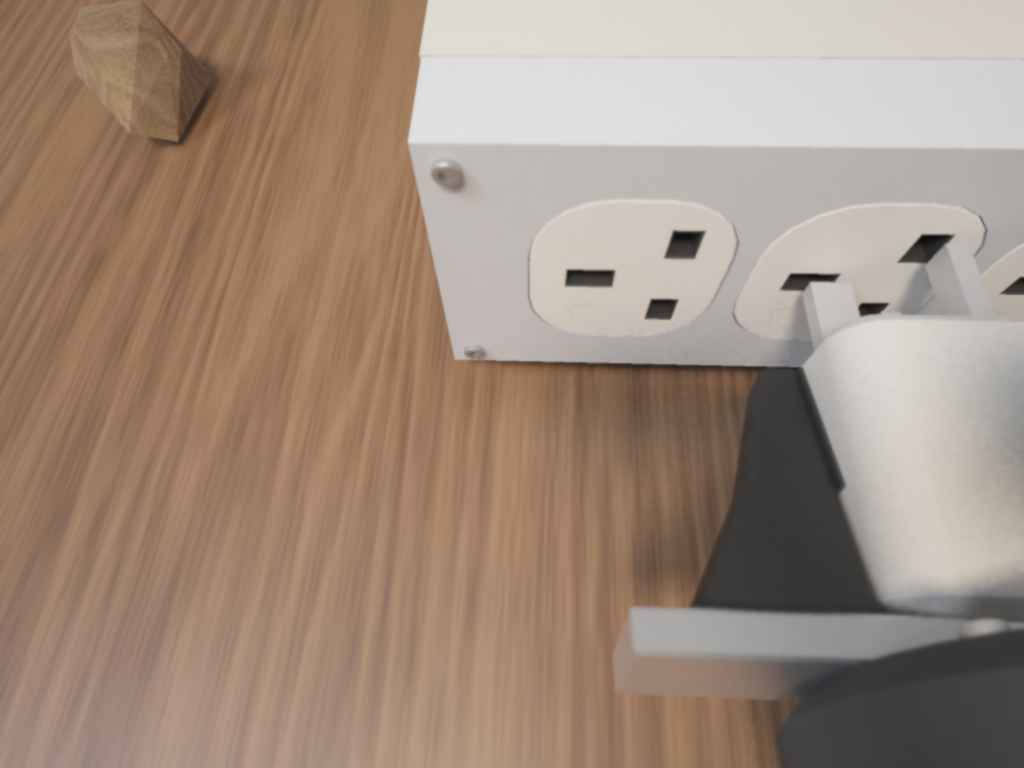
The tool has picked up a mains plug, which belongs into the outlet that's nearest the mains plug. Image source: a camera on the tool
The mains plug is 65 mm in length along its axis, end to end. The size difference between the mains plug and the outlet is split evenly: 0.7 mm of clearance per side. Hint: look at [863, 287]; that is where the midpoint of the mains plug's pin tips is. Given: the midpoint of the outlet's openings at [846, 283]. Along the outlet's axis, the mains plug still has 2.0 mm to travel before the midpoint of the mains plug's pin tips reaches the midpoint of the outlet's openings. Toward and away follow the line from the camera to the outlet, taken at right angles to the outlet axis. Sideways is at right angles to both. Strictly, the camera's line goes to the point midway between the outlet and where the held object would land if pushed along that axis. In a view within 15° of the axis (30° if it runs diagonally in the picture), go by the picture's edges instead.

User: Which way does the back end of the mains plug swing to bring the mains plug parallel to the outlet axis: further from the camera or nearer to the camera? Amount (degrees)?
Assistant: 0°
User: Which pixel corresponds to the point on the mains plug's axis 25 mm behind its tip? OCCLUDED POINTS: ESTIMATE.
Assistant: [894, 399]
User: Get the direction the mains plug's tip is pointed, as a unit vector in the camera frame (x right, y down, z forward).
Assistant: [0.04, -0.89, 0.45]
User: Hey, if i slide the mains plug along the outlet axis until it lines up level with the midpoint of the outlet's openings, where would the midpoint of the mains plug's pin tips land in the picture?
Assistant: [861, 279]
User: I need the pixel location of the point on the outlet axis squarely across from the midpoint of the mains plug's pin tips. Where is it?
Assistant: [848, 291]
